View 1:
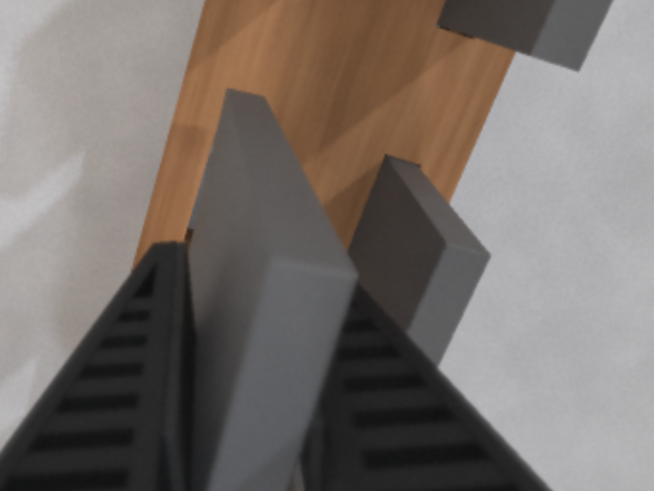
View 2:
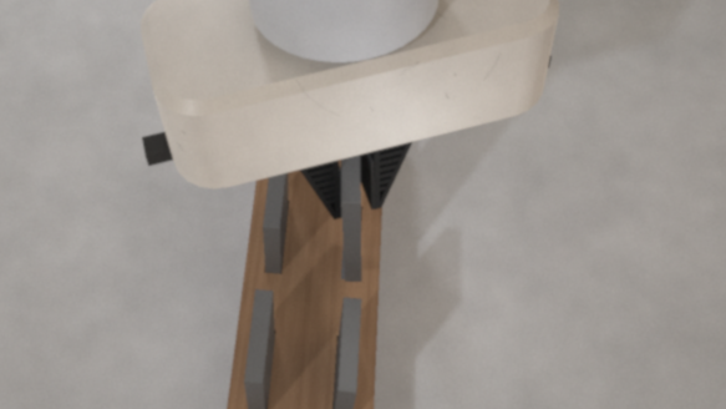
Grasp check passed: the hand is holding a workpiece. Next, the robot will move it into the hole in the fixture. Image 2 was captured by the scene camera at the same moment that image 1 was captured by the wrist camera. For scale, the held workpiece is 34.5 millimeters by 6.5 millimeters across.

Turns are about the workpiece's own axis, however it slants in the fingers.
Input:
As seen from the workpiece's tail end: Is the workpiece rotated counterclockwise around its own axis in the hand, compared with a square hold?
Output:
no
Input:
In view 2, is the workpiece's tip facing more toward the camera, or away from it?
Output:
away
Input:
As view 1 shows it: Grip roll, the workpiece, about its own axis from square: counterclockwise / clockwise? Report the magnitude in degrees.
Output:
16.4 degrees clockwise
